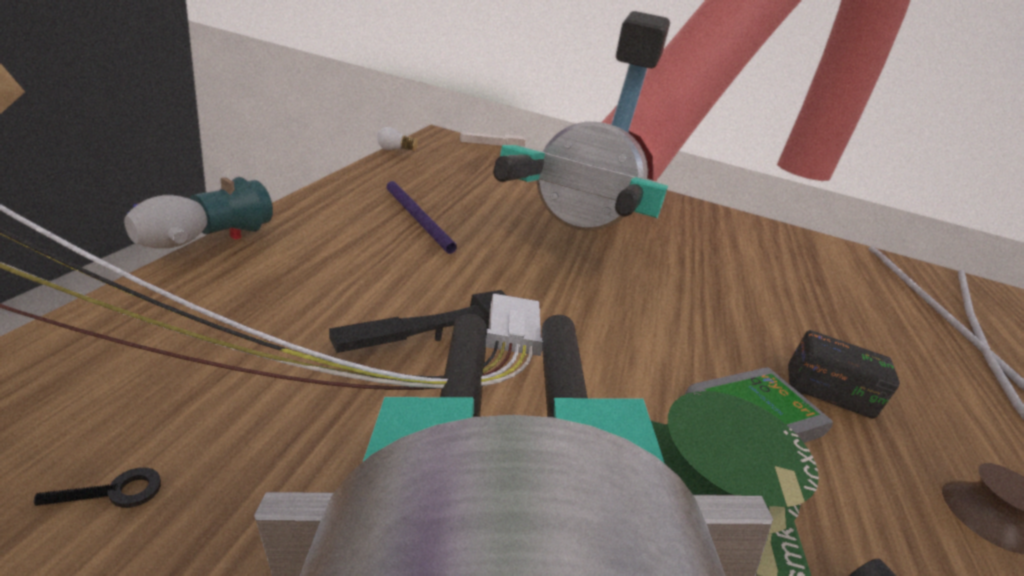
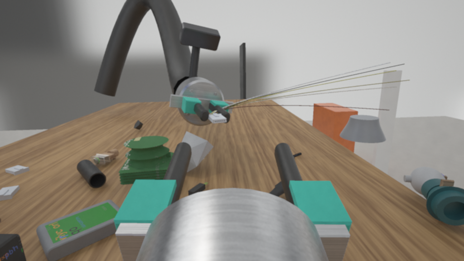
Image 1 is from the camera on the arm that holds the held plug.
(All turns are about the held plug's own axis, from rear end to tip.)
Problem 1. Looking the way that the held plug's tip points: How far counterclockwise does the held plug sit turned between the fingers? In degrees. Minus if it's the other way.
-11
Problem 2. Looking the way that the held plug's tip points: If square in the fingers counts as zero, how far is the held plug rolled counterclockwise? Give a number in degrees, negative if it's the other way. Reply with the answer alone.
-11
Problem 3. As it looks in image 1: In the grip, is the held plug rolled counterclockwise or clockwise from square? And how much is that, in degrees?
clockwise, 11°
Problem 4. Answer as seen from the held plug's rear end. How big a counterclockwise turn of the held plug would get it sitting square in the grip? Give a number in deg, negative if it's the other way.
11
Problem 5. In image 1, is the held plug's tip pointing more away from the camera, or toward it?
away
